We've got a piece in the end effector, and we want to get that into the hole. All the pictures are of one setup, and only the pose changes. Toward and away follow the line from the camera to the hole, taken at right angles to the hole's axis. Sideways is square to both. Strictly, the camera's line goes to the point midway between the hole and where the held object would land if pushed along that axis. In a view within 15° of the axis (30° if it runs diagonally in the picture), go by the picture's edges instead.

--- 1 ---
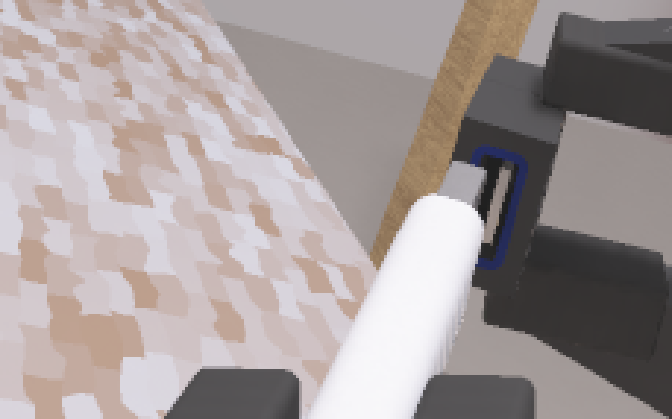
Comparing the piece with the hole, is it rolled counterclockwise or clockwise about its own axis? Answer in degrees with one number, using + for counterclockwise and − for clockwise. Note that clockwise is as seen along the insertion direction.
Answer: 0
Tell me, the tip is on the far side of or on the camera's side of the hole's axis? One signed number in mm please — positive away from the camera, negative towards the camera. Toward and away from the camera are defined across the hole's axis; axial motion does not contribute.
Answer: -3.2
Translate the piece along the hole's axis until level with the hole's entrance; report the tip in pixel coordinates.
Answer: (475, 173)

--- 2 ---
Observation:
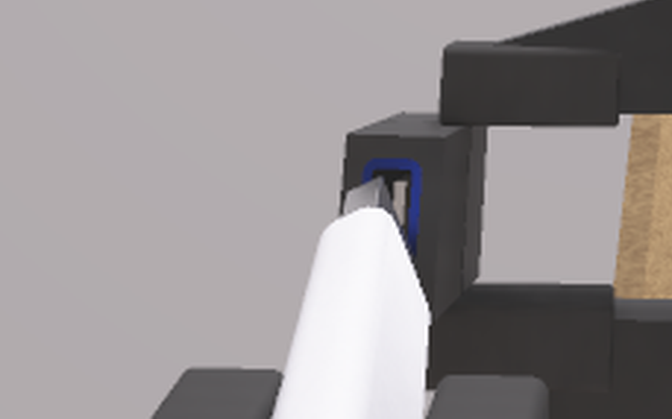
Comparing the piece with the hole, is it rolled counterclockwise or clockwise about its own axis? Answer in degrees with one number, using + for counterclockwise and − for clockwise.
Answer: +24
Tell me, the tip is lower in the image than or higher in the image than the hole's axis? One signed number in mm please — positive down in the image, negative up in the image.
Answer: 0.0
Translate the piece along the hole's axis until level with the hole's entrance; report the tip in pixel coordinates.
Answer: (388, 226)

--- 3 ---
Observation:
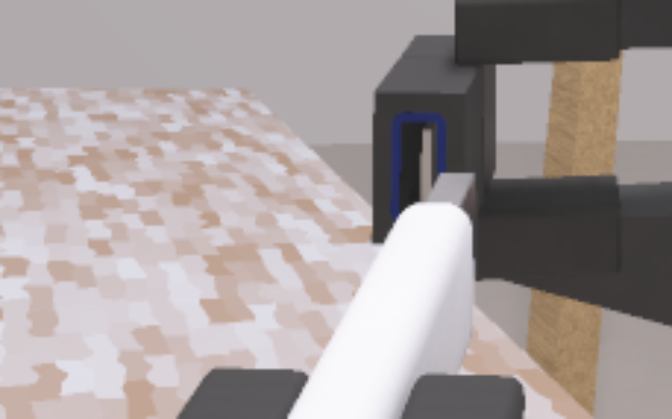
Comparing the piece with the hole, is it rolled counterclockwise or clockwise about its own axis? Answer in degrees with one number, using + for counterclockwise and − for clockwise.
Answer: +1
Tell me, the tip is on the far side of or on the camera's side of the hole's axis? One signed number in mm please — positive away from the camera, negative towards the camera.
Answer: -5.9
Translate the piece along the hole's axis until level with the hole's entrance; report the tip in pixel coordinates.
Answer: (487, 156)

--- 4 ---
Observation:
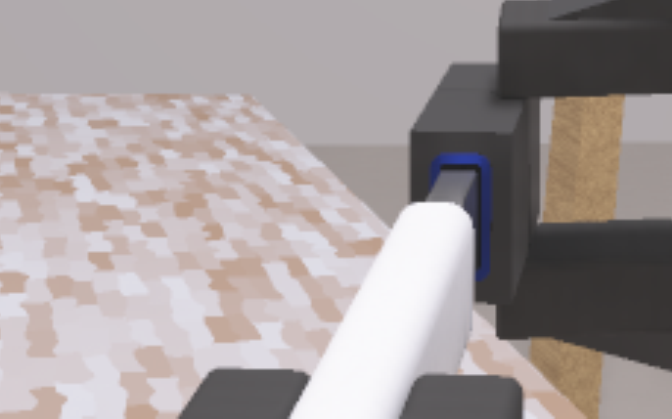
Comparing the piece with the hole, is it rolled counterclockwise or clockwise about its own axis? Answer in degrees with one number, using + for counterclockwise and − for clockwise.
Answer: 0
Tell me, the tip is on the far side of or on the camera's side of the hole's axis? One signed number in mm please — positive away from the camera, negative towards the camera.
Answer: 0.0
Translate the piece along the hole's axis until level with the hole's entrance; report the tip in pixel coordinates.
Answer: (460, 217)

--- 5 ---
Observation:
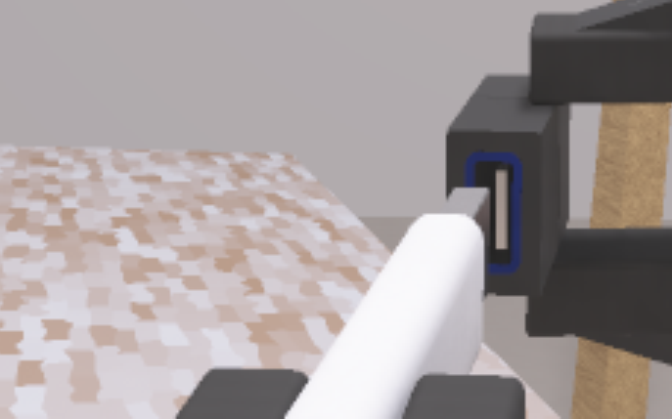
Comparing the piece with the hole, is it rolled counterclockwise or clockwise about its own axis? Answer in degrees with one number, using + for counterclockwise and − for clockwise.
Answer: 0
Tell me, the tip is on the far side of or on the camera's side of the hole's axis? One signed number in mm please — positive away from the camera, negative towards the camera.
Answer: -1.6
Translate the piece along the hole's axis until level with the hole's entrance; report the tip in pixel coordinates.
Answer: (493, 198)

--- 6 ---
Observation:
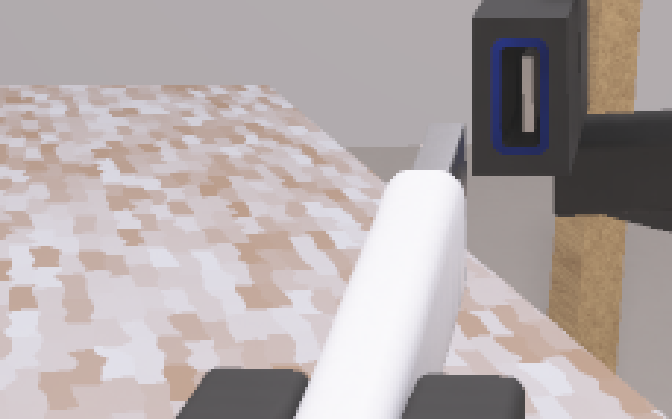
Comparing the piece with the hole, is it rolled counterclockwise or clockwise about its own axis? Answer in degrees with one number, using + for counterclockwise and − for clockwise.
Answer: -1
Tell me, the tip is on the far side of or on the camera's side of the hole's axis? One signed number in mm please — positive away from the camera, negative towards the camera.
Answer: +6.6
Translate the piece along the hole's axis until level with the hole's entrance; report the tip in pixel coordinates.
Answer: (468, 127)

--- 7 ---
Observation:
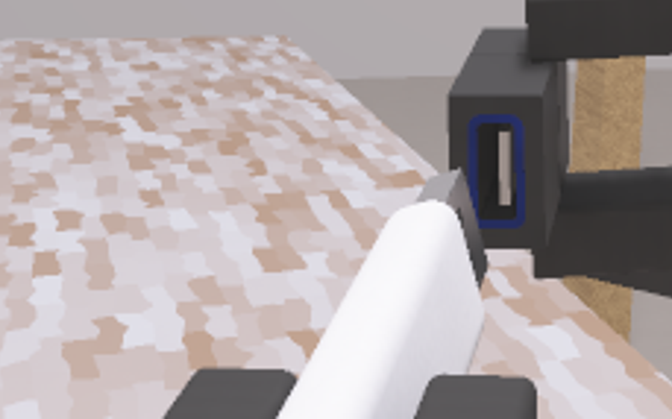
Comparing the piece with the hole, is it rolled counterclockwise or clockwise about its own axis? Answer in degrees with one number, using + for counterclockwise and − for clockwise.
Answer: +15
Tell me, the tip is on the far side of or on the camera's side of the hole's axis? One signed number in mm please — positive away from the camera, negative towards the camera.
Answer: -0.2
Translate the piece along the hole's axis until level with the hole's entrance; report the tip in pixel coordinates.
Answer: (482, 164)

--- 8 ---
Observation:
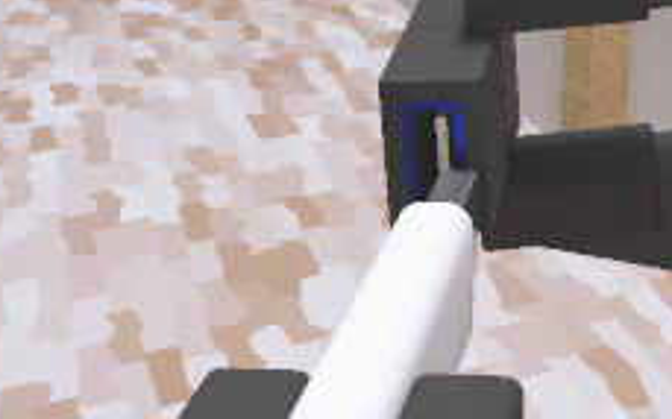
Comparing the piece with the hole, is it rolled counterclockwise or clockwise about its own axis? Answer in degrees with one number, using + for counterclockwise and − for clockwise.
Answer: -2
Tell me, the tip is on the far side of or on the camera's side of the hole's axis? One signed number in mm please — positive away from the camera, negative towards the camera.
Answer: +4.4
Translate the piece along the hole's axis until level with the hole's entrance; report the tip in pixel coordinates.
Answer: (464, 202)
